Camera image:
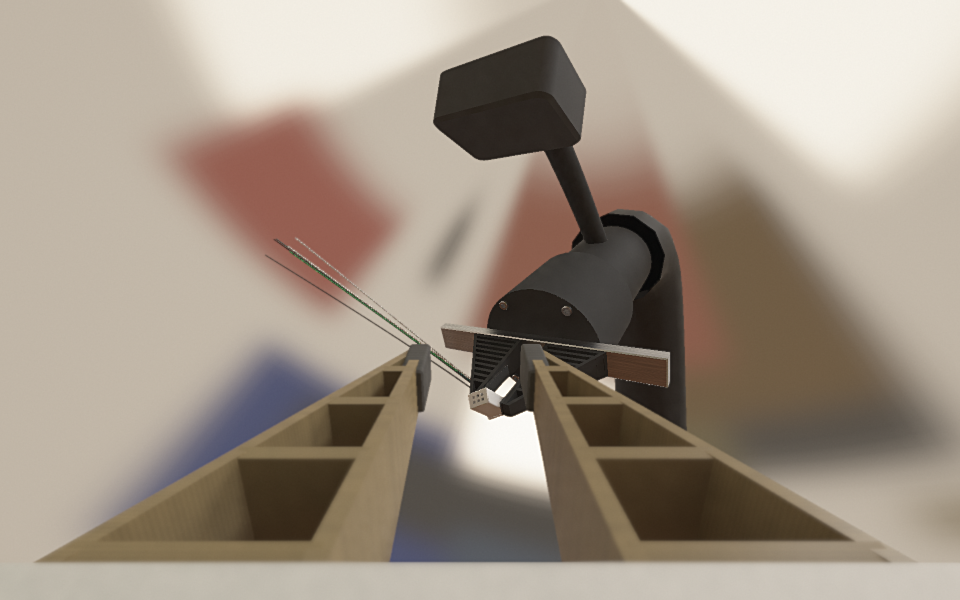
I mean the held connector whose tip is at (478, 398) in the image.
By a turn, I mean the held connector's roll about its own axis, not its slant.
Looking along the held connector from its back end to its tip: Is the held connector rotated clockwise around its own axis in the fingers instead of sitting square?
yes
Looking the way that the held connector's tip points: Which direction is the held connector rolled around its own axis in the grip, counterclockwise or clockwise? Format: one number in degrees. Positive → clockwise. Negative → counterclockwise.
+31
